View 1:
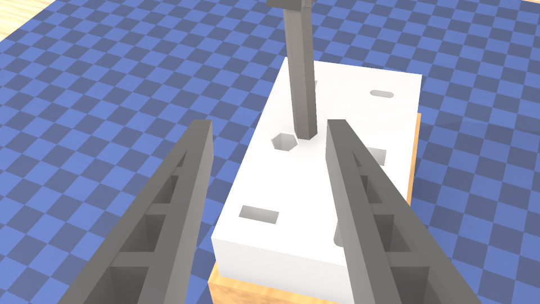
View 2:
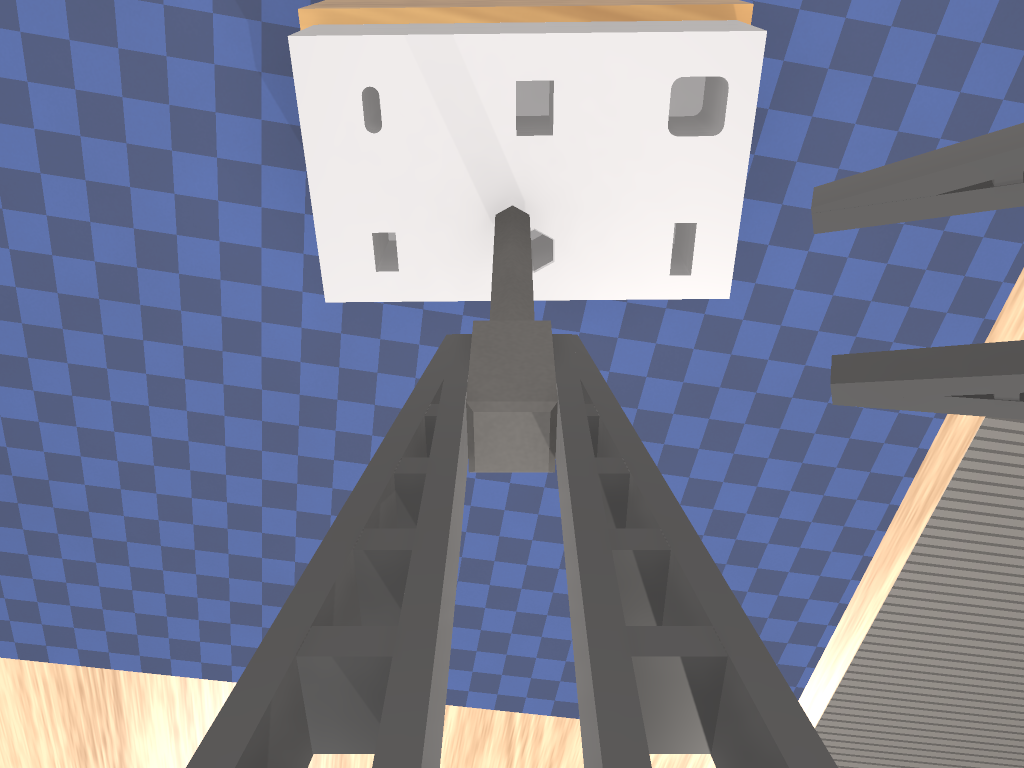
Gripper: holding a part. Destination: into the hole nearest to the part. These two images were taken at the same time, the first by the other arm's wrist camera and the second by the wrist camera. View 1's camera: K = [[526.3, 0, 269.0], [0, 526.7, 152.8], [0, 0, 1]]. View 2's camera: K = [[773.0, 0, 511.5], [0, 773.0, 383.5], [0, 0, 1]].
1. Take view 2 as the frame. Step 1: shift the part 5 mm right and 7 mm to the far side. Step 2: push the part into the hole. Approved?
Not yet. Swing the part's rear end 3° to the near side, pivoting on its tip. Then make that move, and push it straight in.
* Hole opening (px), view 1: (284, 141)
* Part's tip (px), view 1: (305, 132)
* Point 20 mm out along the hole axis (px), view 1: (283, 100)
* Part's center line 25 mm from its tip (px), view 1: (302, 79)
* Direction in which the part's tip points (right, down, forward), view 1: [0.10, 0.69, 0.72]
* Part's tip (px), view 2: (512, 224)
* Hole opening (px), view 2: (534, 251)
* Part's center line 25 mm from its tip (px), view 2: (512, 271)
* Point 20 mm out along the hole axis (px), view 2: (536, 284)
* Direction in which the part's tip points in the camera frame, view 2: [0.00, -0.55, 0.84]
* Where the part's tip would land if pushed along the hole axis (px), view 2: (512, 222)
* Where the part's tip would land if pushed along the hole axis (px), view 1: (305, 135)
